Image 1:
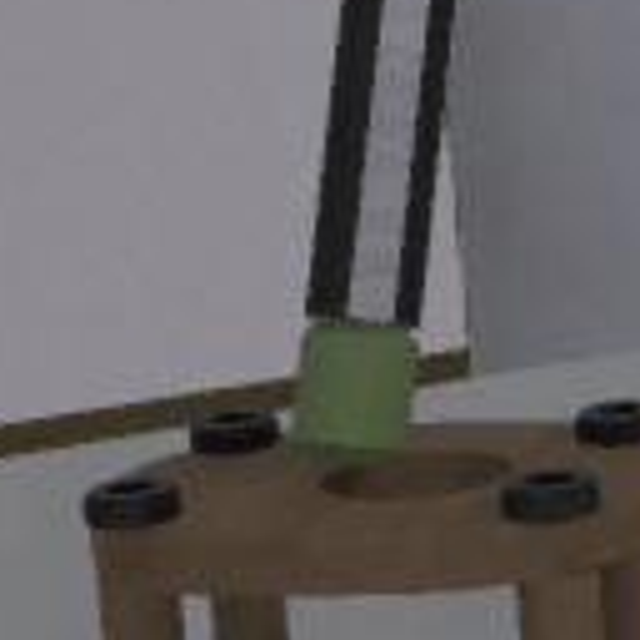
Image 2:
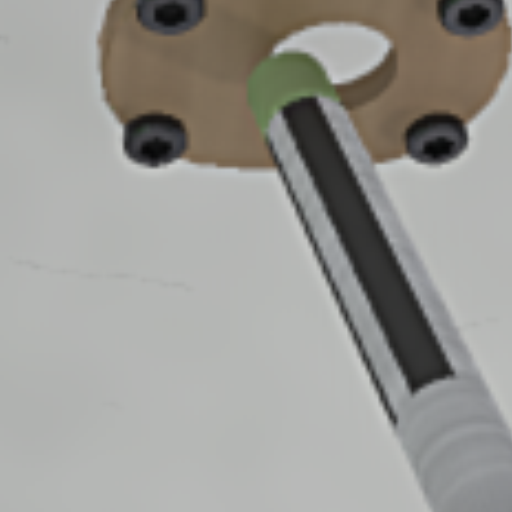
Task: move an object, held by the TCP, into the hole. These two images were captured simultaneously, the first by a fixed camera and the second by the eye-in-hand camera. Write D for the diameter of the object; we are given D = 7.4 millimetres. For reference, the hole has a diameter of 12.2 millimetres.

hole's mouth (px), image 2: (331, 69)
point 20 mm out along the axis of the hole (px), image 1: (391, 158)
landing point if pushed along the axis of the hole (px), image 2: (282, 73)
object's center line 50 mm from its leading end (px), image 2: (455, 438)
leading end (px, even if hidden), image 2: (284, 81)
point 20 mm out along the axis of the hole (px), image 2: (361, 246)
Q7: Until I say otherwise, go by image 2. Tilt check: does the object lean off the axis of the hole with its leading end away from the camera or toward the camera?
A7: away
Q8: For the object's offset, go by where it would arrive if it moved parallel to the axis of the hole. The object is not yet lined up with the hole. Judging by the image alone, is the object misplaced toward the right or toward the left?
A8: Toward the left
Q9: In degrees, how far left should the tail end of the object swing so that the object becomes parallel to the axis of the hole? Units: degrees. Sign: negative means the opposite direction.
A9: +10
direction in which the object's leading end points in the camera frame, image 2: [-0.32, -0.46, 0.83]
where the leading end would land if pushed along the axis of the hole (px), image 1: (347, 478)
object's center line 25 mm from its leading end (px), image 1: (392, 69)
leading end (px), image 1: (346, 463)
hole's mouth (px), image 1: (416, 474)
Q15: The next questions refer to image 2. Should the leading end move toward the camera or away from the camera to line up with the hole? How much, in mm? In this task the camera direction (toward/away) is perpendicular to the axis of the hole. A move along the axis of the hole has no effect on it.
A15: away, 1 mm
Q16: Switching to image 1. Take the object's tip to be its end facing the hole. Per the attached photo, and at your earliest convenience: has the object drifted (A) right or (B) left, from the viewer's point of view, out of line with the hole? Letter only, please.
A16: B
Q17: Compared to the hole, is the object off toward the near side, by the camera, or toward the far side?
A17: Toward the far side, 1 mm.
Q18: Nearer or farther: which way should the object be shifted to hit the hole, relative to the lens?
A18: Nearer
